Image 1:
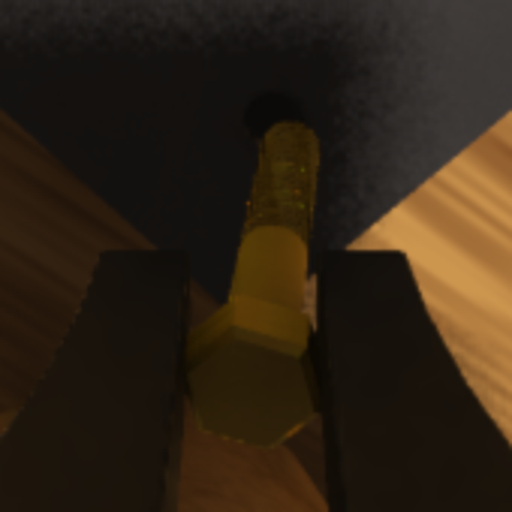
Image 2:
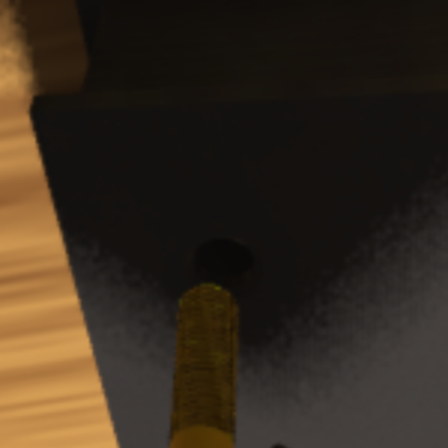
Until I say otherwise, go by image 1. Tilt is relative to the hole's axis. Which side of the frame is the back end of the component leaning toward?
Left
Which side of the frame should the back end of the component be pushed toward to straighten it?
Right
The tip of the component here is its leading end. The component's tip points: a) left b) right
b
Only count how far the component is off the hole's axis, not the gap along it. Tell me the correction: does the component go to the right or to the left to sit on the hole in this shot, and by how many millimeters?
To the left, 2 millimeters
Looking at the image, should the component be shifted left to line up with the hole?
Yes
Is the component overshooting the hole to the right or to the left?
right
